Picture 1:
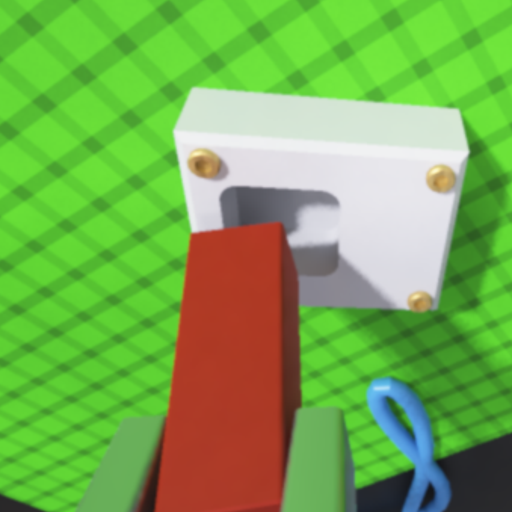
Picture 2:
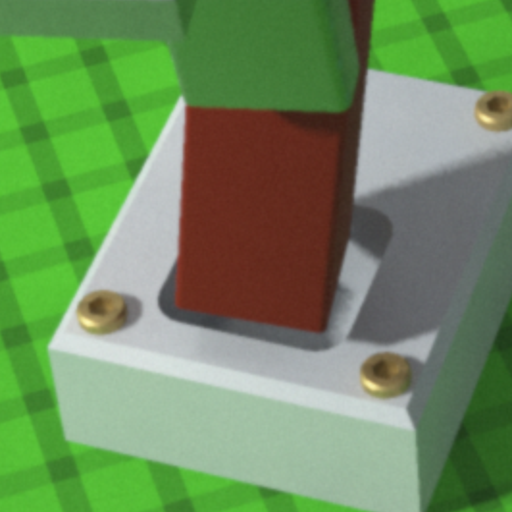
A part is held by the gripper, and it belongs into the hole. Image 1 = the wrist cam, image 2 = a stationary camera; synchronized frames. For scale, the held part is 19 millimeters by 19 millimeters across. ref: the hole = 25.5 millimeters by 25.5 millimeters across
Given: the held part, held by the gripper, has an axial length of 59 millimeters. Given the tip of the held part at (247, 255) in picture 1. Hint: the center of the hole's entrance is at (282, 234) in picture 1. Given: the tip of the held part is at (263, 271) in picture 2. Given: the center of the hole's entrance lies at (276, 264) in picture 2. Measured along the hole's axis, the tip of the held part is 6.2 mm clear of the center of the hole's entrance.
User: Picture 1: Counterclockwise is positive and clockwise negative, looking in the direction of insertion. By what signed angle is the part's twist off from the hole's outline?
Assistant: +9°

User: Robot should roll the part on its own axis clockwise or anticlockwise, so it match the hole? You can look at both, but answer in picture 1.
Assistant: clockwise

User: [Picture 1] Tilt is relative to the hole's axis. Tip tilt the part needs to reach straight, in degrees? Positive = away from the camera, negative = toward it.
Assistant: +5°

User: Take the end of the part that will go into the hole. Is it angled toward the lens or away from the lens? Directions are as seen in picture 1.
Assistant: Toward the lens

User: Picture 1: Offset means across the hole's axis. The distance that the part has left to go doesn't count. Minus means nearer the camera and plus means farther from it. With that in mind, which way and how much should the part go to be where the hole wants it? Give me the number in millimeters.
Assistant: -2.5 mm

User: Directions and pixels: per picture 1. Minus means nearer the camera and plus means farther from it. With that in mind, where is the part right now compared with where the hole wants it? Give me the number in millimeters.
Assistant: +2.5 mm

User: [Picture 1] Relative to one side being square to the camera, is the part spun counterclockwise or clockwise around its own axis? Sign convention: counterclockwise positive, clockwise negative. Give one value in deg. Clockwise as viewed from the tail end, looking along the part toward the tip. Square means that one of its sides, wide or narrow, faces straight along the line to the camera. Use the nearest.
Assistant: 15

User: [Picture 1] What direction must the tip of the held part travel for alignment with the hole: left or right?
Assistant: right

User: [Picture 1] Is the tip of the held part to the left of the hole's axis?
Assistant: yes

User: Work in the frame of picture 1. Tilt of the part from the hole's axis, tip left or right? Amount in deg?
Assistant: left, 6 degrees

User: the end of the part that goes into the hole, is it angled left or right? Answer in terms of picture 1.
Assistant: left

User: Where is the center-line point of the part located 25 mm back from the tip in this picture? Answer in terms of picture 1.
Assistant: (243, 352)

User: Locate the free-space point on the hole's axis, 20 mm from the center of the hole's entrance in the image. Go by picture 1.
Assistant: (272, 297)

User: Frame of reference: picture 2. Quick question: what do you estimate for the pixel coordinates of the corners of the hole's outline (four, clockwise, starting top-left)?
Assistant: (217, 176), (401, 214), (338, 357), (147, 315)

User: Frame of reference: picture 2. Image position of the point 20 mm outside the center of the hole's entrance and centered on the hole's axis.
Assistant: (264, 153)

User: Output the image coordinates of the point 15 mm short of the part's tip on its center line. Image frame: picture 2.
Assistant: (270, 182)

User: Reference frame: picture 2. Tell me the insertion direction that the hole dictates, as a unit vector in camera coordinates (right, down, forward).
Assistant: [0.06, 0.68, 0.73]

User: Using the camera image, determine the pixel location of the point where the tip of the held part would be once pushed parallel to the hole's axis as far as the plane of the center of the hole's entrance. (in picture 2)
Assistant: (267, 304)

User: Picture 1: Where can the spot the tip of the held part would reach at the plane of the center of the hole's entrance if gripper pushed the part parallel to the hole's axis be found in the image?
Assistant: (251, 237)
